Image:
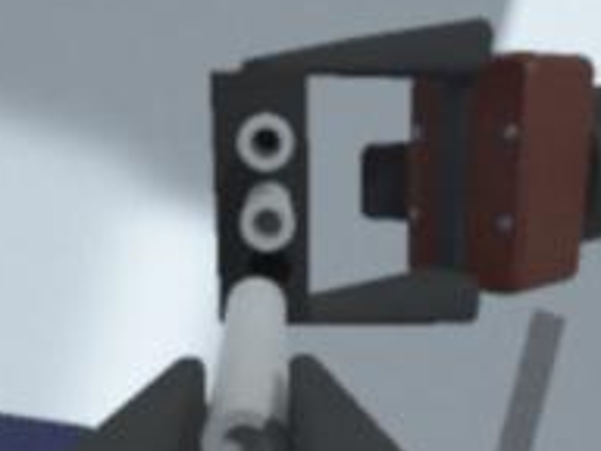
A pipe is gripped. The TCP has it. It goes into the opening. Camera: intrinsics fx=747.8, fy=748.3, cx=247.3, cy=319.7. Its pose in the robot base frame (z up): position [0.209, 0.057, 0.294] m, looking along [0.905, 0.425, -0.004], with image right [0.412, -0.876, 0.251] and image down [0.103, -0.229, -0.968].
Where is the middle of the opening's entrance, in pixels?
(269, 268)
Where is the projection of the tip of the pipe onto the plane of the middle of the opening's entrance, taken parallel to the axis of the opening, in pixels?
(260, 259)
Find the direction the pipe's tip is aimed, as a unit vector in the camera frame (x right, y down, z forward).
[0.04, -0.32, 0.95]
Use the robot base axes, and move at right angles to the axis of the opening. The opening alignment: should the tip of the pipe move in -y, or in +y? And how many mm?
-y, 2.7 mm
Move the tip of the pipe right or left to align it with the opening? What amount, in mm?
Right, 2.7 mm
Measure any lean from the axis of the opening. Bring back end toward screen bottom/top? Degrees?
Toward screen top, 4°
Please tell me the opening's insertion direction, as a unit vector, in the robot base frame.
[0.86, 0.44, 0.25]
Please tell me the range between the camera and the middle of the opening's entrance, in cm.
22.6 cm
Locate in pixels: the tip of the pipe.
(256, 305)
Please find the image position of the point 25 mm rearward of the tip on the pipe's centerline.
(253, 345)
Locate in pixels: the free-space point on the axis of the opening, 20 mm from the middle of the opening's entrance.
(269, 282)
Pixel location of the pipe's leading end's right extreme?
(284, 306)
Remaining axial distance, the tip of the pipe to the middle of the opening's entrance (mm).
Hard to tell from nearly end-on: about 54 to 78 mm. A look from the side would help.
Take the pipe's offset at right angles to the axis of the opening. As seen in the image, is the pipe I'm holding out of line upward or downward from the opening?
upward
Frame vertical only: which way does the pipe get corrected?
Toward the bottom
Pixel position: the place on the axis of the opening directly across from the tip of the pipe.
(268, 317)
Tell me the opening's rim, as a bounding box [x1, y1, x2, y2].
[247, 247, 291, 290]
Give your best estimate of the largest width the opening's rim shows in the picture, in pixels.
44 px
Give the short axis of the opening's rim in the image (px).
43 px
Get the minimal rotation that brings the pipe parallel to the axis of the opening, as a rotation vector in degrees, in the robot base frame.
[-2, 4, -1]
